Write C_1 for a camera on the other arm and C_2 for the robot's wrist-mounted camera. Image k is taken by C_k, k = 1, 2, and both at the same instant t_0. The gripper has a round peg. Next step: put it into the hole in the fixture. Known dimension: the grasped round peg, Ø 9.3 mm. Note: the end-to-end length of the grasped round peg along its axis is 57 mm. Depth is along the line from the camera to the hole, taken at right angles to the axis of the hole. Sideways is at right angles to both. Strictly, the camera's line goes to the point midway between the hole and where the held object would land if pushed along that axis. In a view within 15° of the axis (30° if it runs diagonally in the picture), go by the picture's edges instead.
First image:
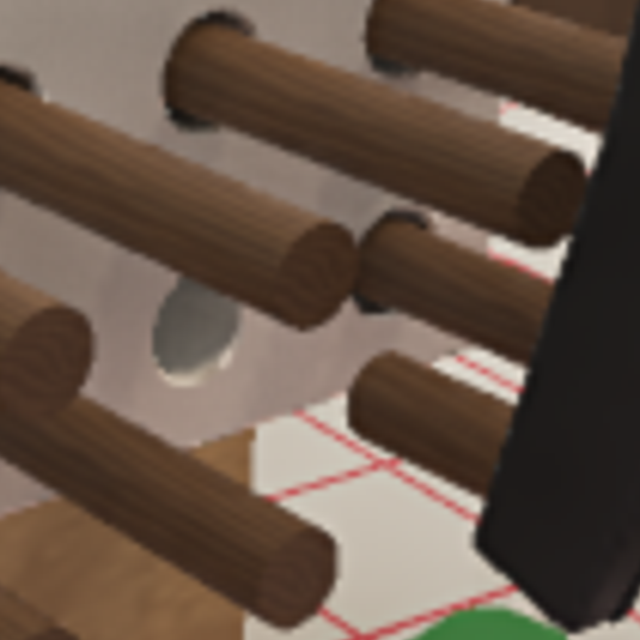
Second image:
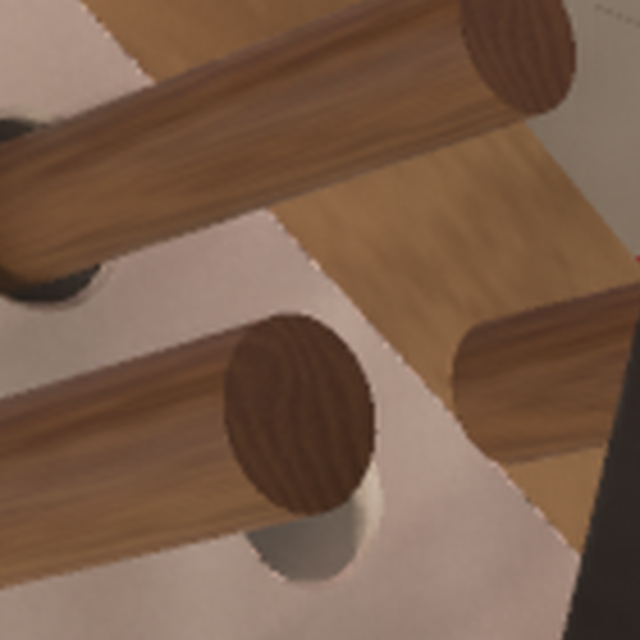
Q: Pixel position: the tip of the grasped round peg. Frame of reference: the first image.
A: (380, 396)
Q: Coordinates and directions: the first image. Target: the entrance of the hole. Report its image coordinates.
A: (201, 325)
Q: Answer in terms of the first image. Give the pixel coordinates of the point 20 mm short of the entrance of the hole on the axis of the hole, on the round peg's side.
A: (347, 398)
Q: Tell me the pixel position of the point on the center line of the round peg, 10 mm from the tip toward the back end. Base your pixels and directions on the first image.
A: (462, 434)
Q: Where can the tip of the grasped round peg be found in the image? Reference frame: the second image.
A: (503, 391)
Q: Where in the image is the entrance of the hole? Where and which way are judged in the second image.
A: (310, 491)
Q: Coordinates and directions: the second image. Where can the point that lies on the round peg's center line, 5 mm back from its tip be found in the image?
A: (561, 378)
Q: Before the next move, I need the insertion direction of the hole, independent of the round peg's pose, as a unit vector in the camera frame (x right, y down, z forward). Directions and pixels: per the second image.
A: [-0.80, 0.27, 0.53]
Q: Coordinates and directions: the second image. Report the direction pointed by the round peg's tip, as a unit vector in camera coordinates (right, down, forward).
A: [-0.80, 0.25, 0.54]
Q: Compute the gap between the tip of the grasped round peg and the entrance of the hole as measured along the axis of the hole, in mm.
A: 21
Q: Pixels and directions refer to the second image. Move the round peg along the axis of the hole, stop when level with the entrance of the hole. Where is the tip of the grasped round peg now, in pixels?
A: (279, 449)
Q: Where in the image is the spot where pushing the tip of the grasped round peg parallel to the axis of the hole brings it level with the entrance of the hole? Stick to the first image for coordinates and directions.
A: (228, 321)
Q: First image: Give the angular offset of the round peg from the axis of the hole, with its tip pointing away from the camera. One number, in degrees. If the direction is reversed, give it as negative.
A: 1
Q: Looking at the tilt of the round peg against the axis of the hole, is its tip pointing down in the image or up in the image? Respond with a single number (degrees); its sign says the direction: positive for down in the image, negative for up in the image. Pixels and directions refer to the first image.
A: 1
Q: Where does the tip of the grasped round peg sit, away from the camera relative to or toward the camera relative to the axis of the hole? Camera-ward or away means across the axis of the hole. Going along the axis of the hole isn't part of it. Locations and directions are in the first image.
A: Away
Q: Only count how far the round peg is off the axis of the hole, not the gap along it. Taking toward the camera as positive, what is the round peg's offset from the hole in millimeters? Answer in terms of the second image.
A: 2 mm
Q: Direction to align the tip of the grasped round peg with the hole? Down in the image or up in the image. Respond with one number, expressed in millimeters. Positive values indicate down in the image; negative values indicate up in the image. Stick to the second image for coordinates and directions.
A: 3
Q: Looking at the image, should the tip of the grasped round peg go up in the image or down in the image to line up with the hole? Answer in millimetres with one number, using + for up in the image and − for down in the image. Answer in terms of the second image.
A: -3
